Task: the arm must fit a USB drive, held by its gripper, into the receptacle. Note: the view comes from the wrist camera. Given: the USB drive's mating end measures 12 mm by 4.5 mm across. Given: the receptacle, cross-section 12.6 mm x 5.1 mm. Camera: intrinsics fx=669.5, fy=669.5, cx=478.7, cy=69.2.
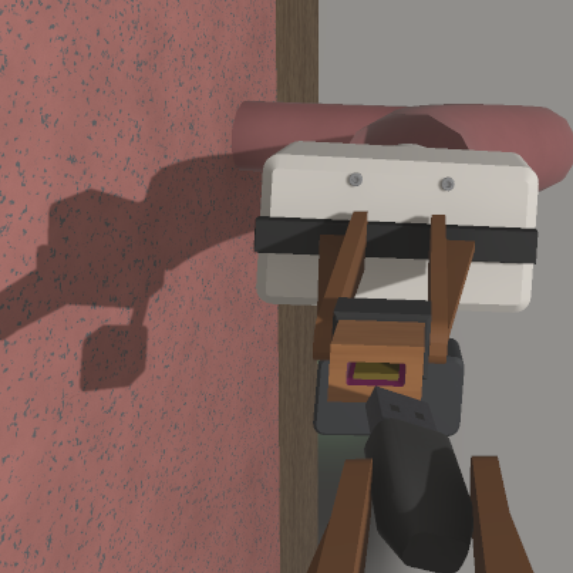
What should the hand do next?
Swing the USB drive's rear end 13° left and 5° closer to the camera, pivoting on its leading end. Turn it 24° counterclockwise, as seen from its rear end. Shift the USB drive 5 mm left and 1 mm farther from the camera. Then guide it straight in.
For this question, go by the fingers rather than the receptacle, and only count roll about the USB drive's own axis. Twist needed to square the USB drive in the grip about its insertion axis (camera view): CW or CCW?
CCW
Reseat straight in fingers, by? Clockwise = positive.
-27°
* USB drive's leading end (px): (397, 404)
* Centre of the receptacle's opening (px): (376, 374)
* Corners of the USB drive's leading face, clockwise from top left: (375, 384), (428, 402), (418, 422), (364, 405)
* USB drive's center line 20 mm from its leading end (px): (416, 478)
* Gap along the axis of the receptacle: 13 mm
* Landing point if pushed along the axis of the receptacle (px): (399, 372)
